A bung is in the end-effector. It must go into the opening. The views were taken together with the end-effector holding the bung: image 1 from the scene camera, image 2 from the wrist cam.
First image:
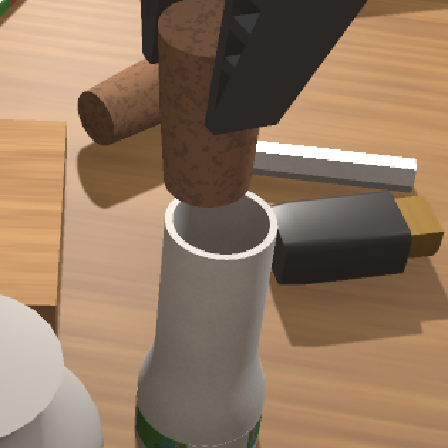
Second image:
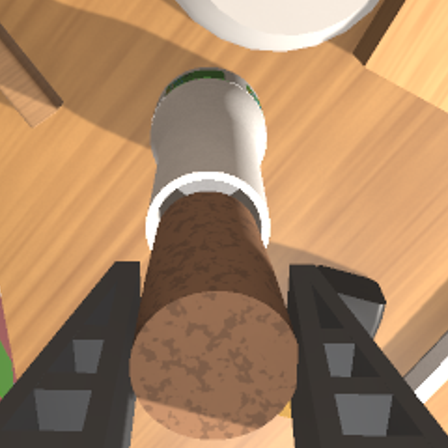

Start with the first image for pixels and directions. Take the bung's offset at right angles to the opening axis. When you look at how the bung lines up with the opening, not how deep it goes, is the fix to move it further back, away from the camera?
Yes

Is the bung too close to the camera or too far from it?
Too close

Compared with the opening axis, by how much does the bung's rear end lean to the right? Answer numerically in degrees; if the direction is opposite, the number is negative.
-3

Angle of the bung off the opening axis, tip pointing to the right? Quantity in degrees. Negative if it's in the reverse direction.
3
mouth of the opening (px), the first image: (221, 221)
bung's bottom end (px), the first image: (207, 179)
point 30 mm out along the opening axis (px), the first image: (234, 110)
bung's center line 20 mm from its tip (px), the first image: (211, 101)
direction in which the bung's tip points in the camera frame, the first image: [0.01, 0.70, 0.71]
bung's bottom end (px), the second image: (207, 238)
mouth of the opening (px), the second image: (208, 229)
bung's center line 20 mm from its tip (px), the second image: (210, 296)
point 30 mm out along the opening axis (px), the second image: (207, 314)
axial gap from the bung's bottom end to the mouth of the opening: 13.8 mm
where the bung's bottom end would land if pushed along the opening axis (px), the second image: (207, 206)
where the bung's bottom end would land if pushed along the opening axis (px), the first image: (201, 228)
